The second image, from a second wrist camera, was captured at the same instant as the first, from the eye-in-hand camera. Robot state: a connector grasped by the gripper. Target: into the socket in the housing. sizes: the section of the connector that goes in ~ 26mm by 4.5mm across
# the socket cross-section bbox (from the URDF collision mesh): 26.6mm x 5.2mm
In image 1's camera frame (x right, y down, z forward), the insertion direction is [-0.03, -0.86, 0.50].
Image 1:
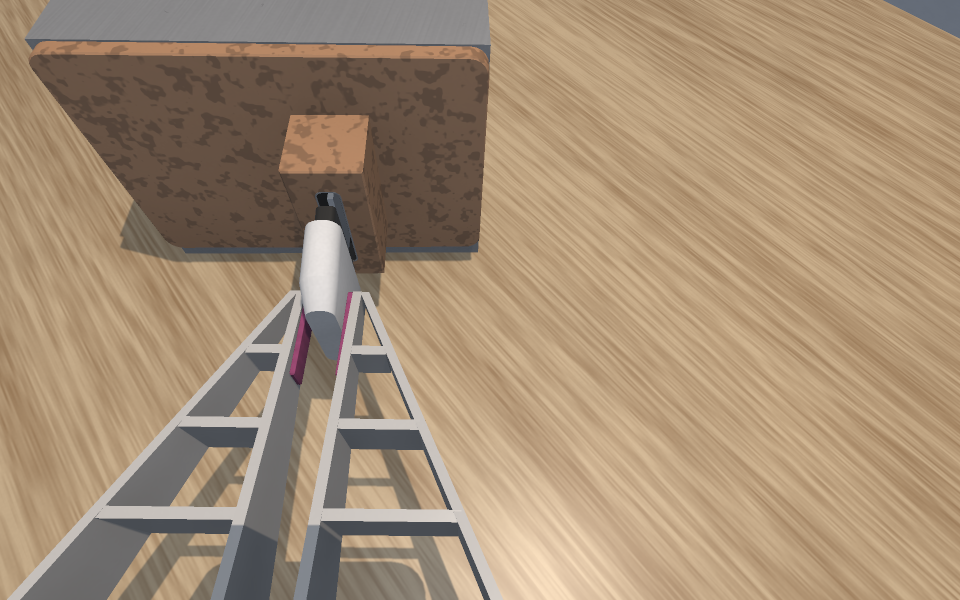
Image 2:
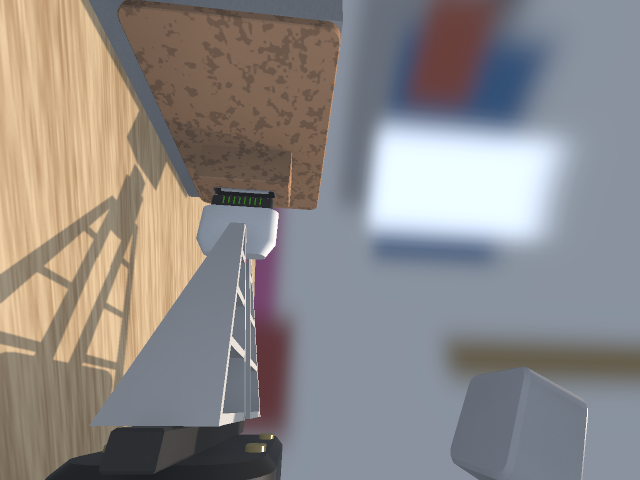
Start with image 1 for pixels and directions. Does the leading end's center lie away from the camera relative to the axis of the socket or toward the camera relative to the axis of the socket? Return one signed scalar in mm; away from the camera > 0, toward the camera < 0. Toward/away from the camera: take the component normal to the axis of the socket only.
-0.1

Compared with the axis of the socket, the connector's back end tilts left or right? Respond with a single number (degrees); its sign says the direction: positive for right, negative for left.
3

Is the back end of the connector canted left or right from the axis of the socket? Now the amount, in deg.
3° right
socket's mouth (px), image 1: (338, 229)
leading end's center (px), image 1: (336, 240)
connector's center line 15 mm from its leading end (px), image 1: (333, 292)
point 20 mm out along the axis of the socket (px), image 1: (329, 298)
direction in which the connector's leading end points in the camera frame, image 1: [-0.08, -0.87, 0.49]
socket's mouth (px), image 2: (244, 193)
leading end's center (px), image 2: (243, 199)
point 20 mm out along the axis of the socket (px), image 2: (237, 231)
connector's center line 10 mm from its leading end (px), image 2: (240, 218)
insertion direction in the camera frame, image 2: [0.02, -0.88, 0.48]
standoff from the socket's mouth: 3.3 mm
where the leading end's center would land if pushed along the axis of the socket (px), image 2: (244, 193)
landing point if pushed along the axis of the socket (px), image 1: (338, 229)

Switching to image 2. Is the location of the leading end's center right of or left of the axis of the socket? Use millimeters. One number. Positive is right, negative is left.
0.1

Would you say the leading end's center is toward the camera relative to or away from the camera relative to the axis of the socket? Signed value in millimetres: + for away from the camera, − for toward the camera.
0.0
